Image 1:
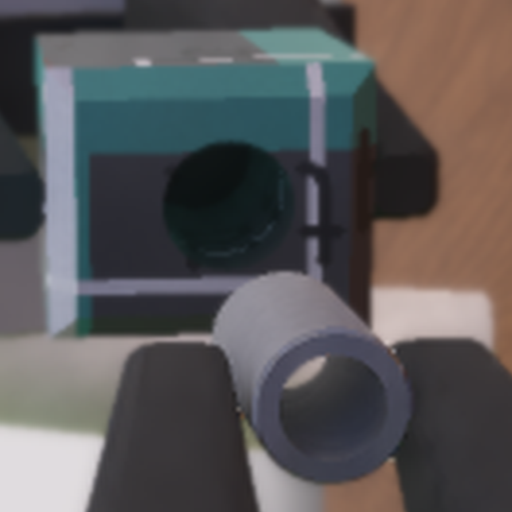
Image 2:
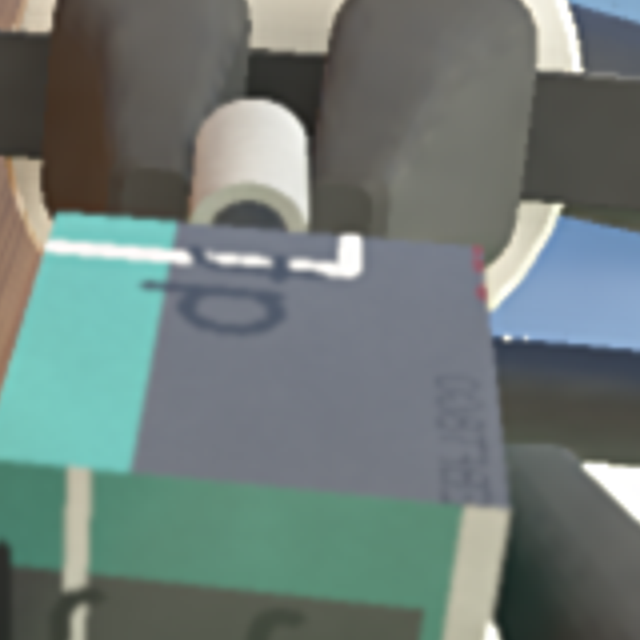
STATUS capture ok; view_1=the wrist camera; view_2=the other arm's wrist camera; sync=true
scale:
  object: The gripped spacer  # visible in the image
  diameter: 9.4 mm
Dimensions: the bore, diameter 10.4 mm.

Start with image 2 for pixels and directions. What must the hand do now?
Swing the gripped spacer's tail end 2° to the right, pivoting on its leading end. Move the gripped spacer 4.2 mm toward the viewer. Then push it straight in.
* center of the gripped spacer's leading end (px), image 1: (282,341)
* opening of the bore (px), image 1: (228,206)
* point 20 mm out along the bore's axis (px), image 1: (263,259)
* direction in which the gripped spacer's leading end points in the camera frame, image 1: [-0.05, -0.18, 0.98]
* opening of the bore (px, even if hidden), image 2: (236,360)
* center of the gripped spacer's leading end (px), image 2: (247,236)
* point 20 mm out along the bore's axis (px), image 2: (252,224)
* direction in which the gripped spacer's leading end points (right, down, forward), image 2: [-0.14, 0.52, -0.84]
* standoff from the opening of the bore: 26.3 mm
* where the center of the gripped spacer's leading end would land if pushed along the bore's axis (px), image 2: (226,413)
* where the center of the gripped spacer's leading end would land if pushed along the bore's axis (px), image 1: (233,258)

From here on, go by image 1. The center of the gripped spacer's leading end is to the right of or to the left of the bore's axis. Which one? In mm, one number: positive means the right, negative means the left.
0.5
